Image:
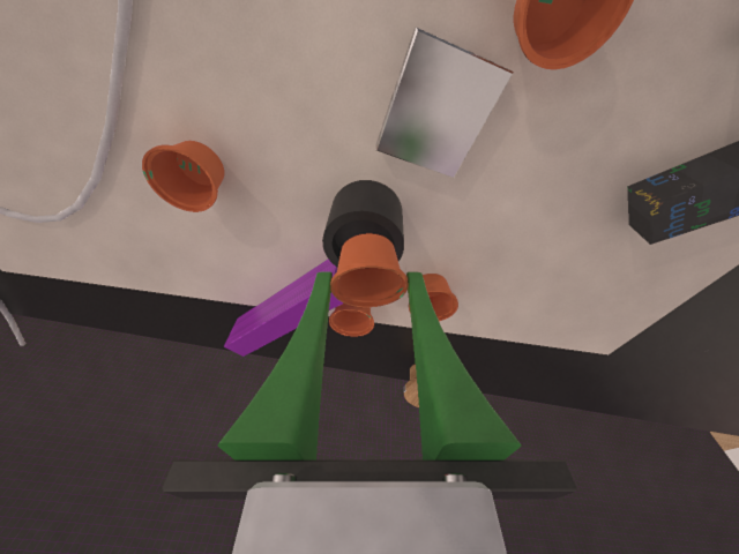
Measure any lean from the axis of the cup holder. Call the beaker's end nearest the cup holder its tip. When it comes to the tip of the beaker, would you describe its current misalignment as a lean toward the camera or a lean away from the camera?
Toward
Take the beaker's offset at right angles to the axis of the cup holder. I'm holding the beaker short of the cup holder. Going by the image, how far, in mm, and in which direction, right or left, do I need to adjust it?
2.4 mm, left
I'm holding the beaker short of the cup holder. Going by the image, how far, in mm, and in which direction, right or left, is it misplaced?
2.4 mm, right
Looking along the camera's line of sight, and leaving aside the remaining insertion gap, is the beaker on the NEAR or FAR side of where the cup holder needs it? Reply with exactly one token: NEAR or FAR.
NEAR
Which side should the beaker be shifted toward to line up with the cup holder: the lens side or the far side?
the far side
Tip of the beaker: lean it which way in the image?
Right
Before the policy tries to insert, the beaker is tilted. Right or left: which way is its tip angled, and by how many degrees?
Left, 6 degrees
